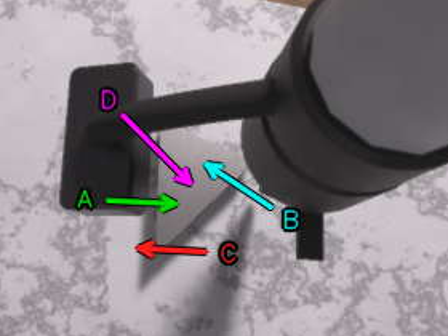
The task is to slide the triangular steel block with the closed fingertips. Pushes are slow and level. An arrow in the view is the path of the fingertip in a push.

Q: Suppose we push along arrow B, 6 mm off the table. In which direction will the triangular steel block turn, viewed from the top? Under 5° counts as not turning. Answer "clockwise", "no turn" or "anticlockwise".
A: anticlockwise
